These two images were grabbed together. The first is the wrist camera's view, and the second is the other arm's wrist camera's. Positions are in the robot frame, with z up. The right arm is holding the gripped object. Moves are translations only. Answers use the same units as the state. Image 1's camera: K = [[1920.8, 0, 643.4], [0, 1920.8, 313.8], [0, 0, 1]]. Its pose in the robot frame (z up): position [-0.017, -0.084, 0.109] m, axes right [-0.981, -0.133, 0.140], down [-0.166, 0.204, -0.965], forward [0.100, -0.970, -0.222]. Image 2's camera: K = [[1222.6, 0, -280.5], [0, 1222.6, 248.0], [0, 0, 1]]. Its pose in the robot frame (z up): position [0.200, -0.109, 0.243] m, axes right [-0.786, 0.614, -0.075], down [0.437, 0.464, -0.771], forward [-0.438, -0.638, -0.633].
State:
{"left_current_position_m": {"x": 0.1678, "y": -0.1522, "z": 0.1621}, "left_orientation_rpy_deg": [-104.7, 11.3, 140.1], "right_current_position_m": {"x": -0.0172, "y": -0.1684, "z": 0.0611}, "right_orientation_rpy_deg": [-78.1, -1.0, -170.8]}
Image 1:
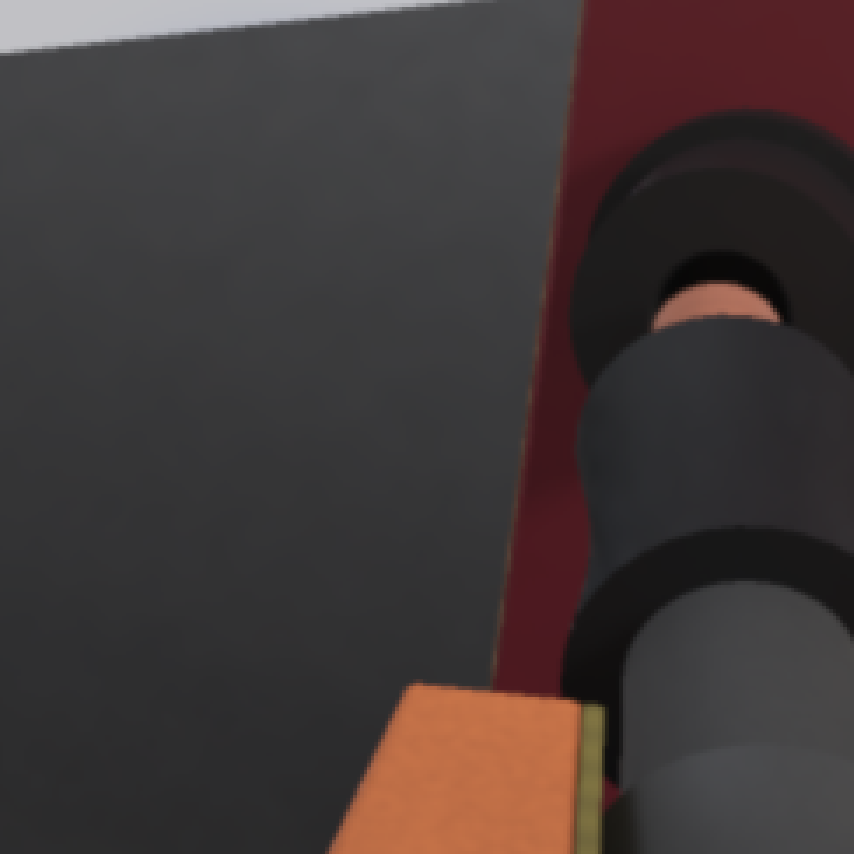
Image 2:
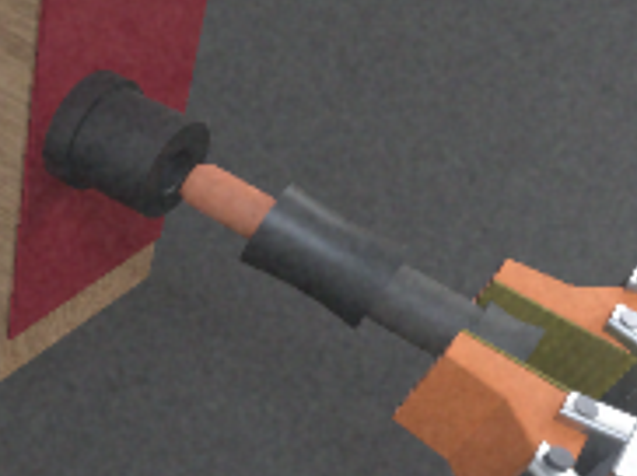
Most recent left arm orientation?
[-104.7, 11.3, 140.1]

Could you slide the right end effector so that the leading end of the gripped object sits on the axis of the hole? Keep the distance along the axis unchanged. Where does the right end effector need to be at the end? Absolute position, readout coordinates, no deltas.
{"x": -0.0172, "y": -0.1684, "z": 0.0611}
